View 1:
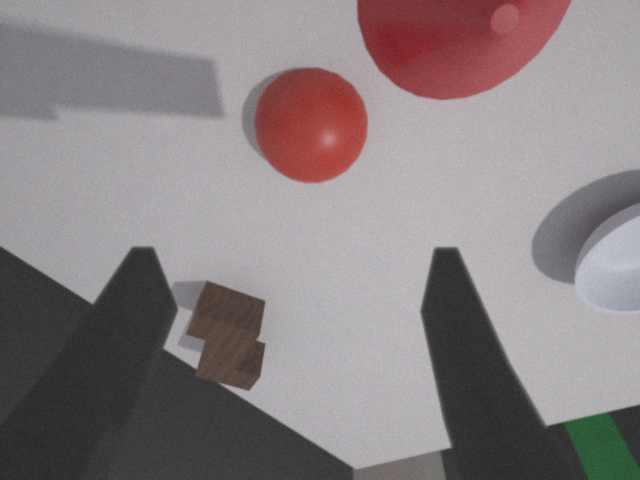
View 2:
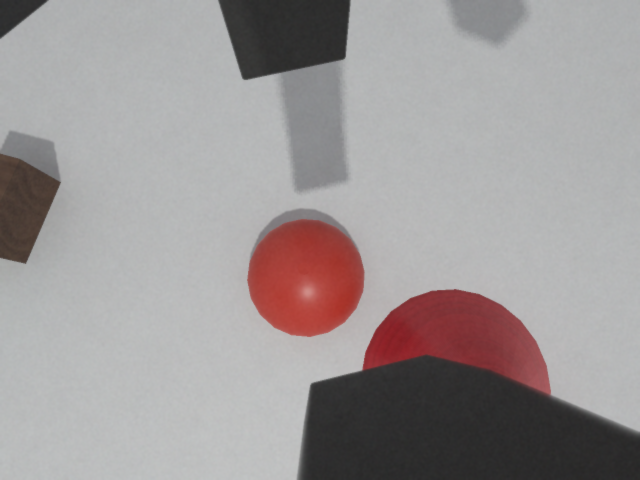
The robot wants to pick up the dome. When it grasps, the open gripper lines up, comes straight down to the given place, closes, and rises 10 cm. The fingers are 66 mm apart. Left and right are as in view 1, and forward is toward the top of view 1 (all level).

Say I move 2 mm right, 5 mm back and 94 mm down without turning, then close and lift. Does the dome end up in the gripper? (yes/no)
no

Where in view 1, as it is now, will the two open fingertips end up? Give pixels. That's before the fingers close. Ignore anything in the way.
[242, 135] and [391, 134]

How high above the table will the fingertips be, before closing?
17 mm
